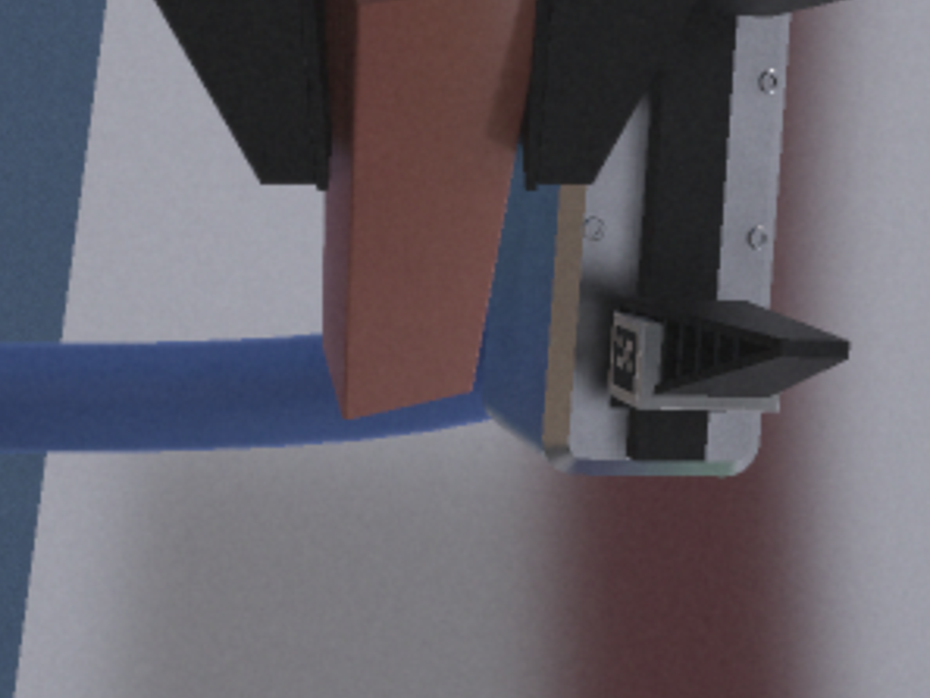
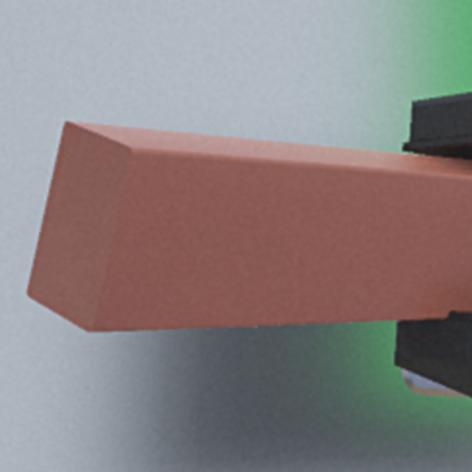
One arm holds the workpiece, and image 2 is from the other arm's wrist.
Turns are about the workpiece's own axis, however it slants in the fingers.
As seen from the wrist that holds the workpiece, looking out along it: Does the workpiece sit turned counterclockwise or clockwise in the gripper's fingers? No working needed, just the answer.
counterclockwise

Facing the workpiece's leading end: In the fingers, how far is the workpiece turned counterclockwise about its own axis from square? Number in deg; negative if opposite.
-16

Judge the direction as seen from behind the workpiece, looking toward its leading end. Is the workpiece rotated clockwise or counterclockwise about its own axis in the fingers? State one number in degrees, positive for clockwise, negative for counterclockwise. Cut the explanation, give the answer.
-16

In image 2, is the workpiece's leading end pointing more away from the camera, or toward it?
toward
